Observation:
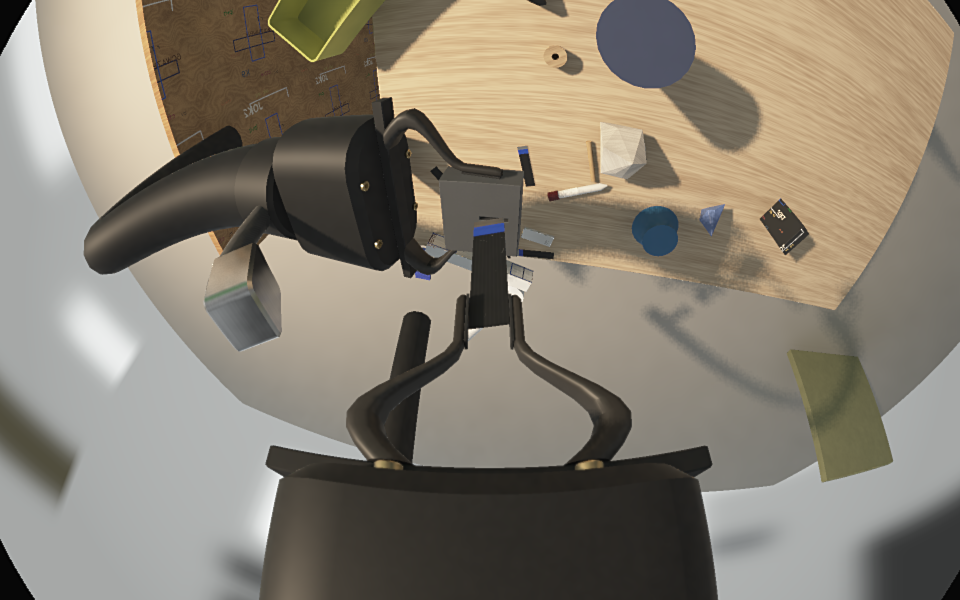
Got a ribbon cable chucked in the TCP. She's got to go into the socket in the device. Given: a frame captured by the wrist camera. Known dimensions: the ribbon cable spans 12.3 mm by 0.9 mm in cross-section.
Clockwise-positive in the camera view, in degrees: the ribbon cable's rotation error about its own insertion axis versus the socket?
-11°

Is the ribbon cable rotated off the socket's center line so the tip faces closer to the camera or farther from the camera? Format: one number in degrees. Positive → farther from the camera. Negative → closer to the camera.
2

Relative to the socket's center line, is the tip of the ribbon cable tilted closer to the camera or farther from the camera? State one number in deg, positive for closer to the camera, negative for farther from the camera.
-2

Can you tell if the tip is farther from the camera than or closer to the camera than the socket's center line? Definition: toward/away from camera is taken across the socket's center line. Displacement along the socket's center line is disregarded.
closer

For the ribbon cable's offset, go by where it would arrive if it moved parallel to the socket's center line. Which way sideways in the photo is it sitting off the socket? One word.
left

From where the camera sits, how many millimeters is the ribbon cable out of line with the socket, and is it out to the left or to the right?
2 mm, to the left

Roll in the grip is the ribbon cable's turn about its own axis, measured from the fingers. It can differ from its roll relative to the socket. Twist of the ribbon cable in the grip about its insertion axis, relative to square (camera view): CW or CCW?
CCW

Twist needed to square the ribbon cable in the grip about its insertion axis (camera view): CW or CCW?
CW

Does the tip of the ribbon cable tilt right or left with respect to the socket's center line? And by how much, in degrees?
9° left

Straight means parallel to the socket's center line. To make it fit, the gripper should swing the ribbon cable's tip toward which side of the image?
Right

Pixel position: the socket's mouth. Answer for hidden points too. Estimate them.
(493, 219)

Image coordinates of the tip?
(489, 220)

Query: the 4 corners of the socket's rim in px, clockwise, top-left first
(479, 216), (508, 219), (508, 222), (479, 220)

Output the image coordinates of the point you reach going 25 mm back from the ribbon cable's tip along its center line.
(489, 258)

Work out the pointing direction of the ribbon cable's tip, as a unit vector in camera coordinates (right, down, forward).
[0.00, -0.72, 0.70]

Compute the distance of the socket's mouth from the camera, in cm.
15.4 cm

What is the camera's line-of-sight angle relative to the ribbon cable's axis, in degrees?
33

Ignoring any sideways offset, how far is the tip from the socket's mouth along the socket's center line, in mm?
11 mm

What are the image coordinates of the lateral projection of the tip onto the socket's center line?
(489, 233)
